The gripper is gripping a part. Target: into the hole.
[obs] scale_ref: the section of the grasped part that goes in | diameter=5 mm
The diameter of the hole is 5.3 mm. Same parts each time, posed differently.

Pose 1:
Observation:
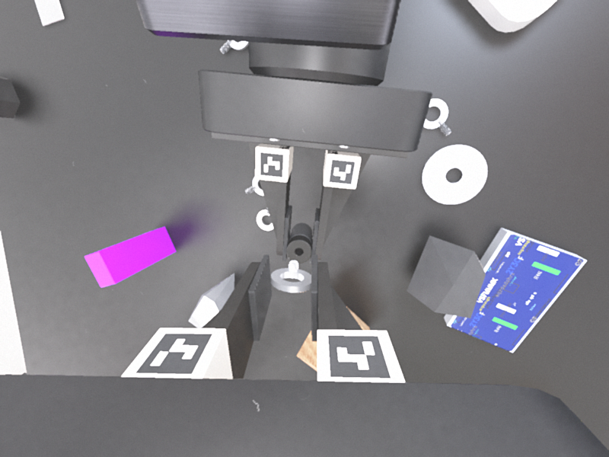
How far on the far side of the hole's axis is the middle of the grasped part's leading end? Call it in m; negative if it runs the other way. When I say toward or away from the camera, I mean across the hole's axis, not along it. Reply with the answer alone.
-0.003
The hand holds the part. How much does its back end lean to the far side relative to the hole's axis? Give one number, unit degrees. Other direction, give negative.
-4
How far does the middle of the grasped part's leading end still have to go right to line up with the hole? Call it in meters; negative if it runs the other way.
+0.002
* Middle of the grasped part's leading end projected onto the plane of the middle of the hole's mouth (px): (296, 247)

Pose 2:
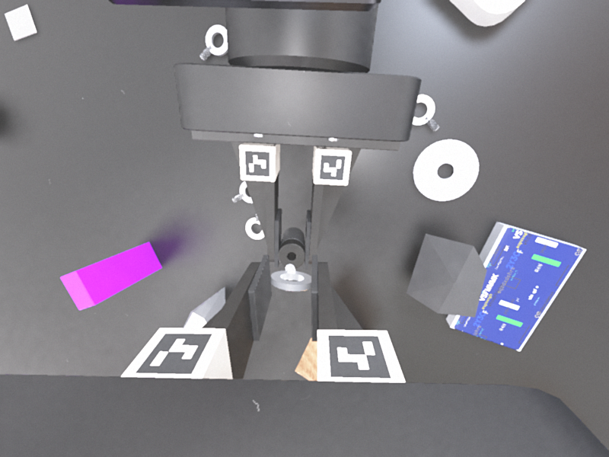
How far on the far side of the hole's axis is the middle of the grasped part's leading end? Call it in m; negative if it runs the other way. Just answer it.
+0.001
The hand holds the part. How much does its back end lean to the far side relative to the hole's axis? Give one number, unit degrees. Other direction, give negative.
-7
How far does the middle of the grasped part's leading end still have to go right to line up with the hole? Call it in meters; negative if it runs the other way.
0.000
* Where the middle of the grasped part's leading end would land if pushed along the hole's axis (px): (291, 259)

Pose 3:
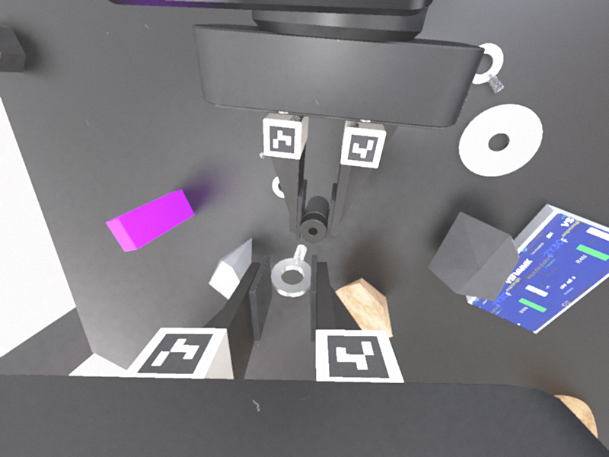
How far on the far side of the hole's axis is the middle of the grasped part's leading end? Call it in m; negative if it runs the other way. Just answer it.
-0.001
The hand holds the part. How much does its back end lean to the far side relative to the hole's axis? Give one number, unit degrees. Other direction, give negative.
+16
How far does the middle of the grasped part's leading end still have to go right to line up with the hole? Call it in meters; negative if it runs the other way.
+0.004
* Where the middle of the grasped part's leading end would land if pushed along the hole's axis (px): (306, 229)
